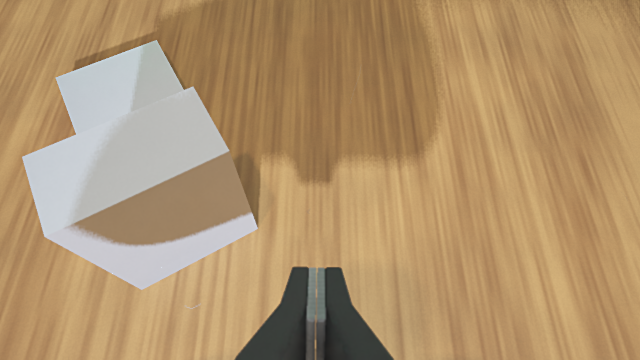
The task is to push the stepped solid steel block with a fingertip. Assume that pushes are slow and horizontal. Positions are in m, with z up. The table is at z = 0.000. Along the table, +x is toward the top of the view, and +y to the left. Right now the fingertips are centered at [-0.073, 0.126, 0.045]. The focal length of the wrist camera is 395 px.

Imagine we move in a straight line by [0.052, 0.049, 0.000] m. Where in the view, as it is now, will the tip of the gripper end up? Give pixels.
[182, 152]

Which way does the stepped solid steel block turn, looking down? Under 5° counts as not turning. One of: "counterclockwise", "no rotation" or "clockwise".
counterclockwise

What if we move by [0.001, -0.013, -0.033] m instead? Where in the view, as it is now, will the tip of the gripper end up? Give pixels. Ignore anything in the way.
[349, 313]

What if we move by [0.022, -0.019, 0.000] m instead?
[373, 230]

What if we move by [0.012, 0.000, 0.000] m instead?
[316, 259]

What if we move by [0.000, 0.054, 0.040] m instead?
[64, 262]

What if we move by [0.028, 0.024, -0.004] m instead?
[246, 217]
